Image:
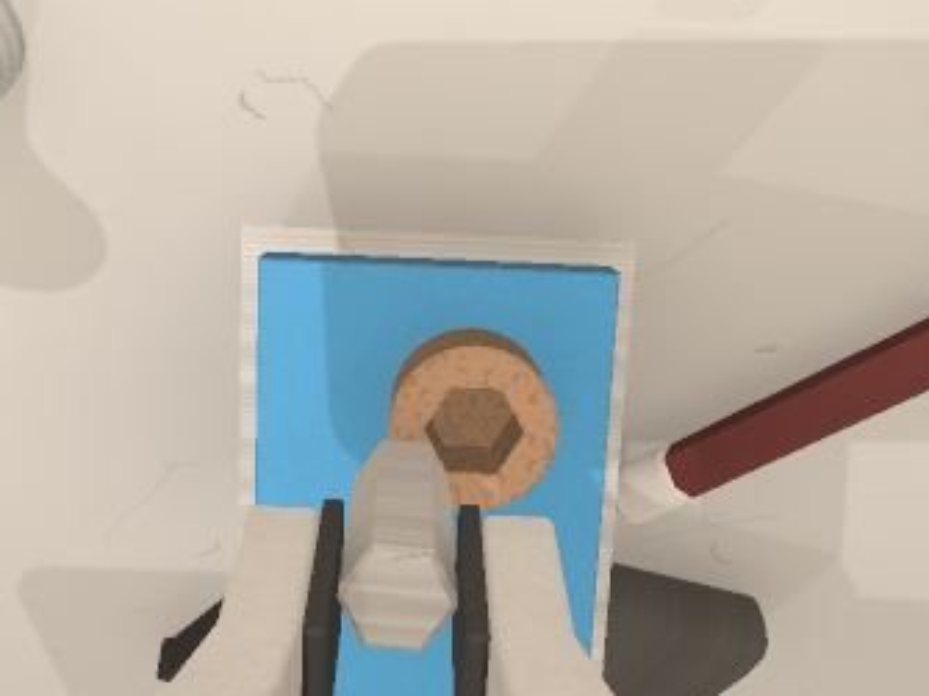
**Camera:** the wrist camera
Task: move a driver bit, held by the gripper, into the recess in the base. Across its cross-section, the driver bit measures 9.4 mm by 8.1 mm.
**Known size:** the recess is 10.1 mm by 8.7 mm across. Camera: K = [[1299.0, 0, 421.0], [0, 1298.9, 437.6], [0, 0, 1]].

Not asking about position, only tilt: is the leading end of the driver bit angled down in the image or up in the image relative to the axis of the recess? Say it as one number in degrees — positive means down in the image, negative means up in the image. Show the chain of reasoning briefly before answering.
Leading end at (402, 479)
30 mm back along its center line: (398, 583)
If it were straight, that would be at (398, 581)
The difference has a component of 1.4 px down in the image
At about 12.33 px/mm, that's 1.4 / 12.33 = 0.1 mm
Its tail end leans asin(0.1 / 30) = 0° that way
Answer: 0
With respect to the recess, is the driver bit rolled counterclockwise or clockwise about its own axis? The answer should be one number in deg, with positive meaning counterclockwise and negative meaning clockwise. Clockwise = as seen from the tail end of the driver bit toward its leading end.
-4
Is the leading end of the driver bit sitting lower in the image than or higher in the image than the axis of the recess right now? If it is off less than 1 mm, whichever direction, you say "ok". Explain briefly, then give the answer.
Leading end at (402, 479), recess at (474, 430)
Gap along the axis ≈ 1.8 mm
Pushed straight in, it lands at (402, 474)
Its miss has a component of 43.6 px down in the image
Scale that way ≈ 9.68 px/mm
Offset = 43.6 / 9.68 = 4.5 mm
Answer: lower
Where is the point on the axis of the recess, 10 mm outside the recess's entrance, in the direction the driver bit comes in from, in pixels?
(478, 455)
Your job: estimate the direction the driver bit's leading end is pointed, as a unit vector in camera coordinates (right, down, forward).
[0.00, -0.23, 0.97]
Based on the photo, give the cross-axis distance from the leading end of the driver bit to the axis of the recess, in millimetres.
8.4 mm
